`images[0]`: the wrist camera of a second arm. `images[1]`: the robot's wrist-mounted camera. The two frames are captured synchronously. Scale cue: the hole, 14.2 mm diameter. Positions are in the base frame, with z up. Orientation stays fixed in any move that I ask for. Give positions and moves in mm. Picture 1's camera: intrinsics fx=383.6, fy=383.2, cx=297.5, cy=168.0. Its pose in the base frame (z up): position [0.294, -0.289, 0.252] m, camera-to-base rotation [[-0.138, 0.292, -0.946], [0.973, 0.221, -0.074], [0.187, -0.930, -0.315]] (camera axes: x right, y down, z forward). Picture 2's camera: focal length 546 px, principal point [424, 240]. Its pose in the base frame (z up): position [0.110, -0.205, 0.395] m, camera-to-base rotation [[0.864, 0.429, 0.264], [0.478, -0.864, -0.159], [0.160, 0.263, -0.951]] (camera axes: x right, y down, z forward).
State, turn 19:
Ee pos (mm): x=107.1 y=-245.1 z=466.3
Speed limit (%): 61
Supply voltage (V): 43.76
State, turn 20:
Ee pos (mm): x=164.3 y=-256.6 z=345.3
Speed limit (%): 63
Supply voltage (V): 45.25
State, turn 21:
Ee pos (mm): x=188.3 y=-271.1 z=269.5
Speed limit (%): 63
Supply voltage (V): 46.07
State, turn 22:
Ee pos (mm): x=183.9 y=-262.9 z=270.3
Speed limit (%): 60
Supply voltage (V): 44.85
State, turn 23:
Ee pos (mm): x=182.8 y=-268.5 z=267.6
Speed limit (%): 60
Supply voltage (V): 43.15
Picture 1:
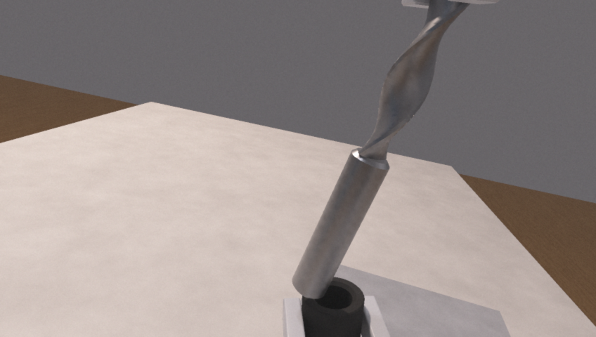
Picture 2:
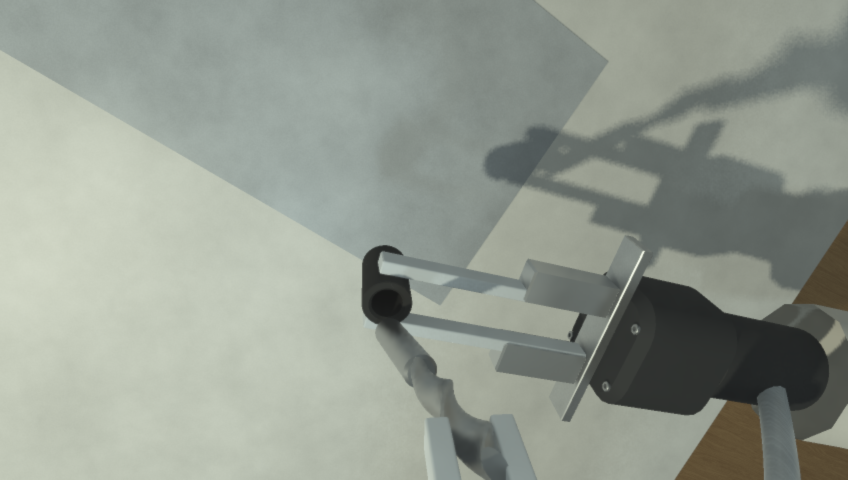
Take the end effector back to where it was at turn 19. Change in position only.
x=-75.7 y=23.4 z=198.7

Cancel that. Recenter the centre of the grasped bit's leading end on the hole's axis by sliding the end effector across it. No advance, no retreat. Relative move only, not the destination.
x=-5.4 y=9.1 z=1.4
